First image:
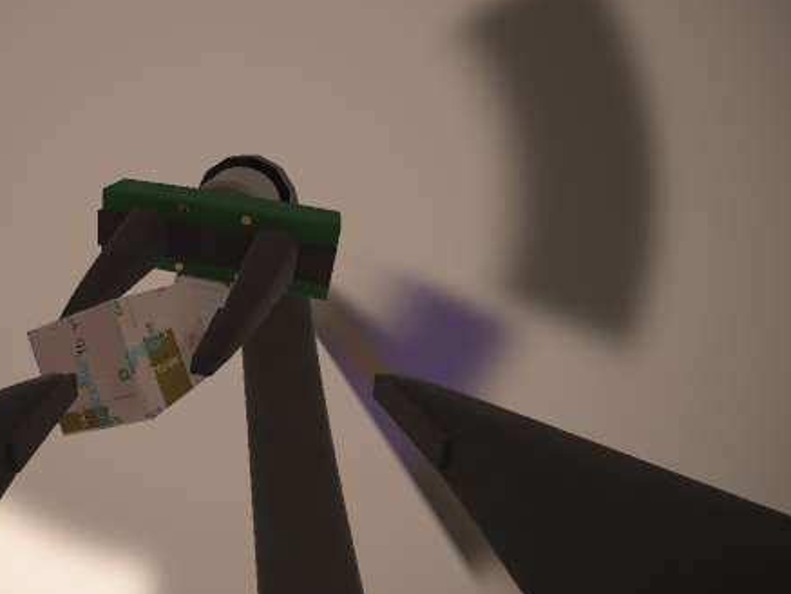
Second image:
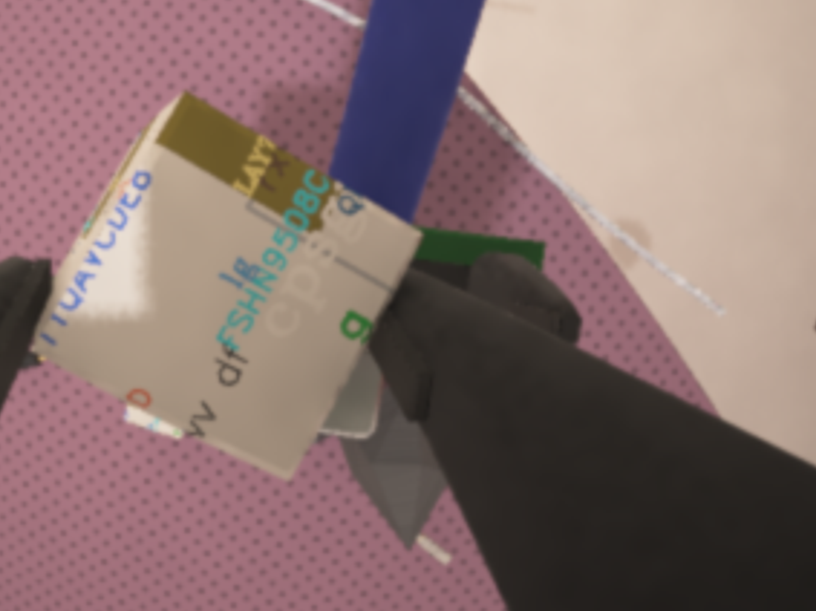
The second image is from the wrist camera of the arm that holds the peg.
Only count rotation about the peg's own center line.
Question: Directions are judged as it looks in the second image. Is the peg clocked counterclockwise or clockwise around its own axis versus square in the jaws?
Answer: clockwise
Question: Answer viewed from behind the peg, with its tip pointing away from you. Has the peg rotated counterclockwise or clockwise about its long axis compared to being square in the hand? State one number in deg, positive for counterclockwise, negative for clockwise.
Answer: -30
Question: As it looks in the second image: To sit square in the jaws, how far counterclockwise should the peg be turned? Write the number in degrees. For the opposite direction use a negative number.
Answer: 30
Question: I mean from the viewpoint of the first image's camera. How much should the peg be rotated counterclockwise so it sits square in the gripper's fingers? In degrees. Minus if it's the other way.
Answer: -30
